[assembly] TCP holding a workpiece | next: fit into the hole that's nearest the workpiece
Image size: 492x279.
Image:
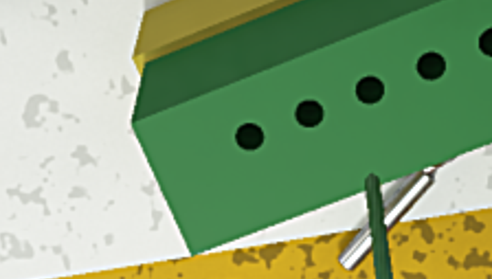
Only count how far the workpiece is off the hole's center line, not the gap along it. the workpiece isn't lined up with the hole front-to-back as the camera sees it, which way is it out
forward, toward the camera
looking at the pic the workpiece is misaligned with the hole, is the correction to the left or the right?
to the right
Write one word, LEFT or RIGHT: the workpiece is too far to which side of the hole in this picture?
LEFT
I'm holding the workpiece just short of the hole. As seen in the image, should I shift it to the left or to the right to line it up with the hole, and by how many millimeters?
To the right, 1.3 mm
